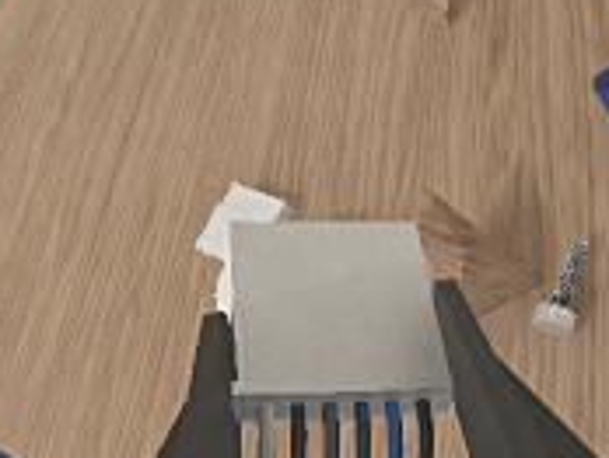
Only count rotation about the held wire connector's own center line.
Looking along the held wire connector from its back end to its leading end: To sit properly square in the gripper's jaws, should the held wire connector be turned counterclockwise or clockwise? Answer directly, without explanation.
Counterclockwise
